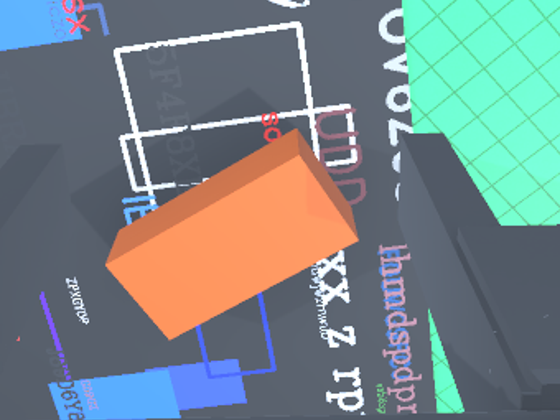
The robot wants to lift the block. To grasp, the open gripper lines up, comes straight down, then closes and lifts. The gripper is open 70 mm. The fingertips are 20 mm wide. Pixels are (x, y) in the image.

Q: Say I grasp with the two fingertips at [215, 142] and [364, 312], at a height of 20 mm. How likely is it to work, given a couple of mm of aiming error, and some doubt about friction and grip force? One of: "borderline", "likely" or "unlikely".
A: unlikely
